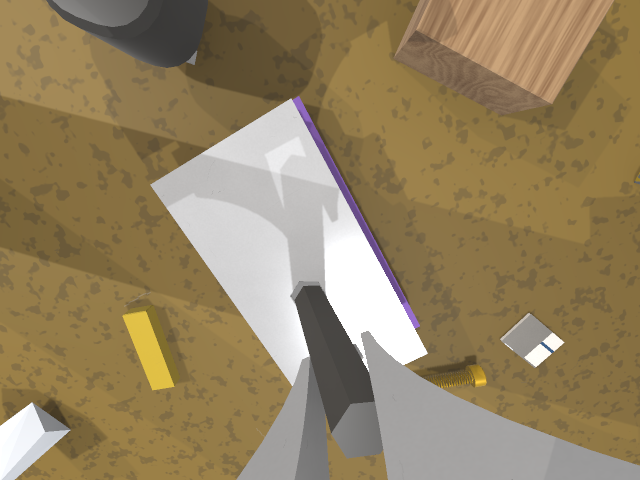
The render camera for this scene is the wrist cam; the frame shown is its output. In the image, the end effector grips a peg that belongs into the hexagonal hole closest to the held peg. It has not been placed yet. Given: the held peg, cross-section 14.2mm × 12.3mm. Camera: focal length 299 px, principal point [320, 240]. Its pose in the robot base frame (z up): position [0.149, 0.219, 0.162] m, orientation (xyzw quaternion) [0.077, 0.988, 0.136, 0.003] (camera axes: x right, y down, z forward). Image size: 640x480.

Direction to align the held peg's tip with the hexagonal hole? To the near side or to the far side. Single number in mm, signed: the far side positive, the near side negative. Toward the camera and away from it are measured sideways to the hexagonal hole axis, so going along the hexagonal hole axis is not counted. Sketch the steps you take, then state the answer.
Tip at [311, 299], hexagonal hole at [308, 296]
Gap along the axis ≈ 3.3 mm
Pushed straight in, it lands at [311, 296]
Its miss has a component of 0.3 px to the near side
Scale that way ≈ 2.11 px/mm
Offset = 0.3 / 2.11 = 0.1 mm
So: 0.1
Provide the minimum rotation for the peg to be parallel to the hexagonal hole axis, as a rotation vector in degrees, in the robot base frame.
[-4, 10, 0]
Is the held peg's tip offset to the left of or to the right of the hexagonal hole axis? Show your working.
Tip at [311, 299], hexagonal hole at [308, 296]
Gap along the axis ≈ 3.3 mm
Pushed straight in, it lands at [311, 296]
Its miss has a component of 2.6 px right
Scale that way ≈ 2.31 px/mm
Offset = 2.6 / 2.31 = 1.1 mm
So: Right
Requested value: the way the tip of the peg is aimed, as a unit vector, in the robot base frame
[0.18, 0.06, -0.98]
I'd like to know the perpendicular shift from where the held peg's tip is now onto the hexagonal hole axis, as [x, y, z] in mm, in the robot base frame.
[1.2, -0.1, 0.0]
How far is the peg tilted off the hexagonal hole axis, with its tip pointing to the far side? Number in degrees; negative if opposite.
6
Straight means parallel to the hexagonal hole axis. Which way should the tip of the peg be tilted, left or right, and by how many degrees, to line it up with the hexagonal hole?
Right, 10 degrees
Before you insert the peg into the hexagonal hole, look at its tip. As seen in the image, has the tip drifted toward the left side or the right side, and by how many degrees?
The left side, 10 degrees
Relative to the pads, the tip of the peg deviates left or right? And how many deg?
11° left
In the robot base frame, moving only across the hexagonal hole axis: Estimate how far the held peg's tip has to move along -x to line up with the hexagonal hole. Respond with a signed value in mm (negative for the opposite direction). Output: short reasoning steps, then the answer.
Move right ≈ -1.1 mm, along [-0.98, 0.20, 0.00]
Move to the far side ≈ 0.2 mm, along [0.20, 0.98, 0.00]
x: -1.1 × -0.98 + 0.2 × 0.2 = 1.1 mm
So: -1.1
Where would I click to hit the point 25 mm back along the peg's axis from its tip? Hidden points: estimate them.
[322, 326]
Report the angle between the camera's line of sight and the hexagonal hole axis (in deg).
26
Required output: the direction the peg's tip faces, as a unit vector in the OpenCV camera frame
[-0.18, -0.18, 0.97]
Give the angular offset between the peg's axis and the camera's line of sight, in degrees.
23
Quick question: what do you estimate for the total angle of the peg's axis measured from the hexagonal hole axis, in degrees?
11
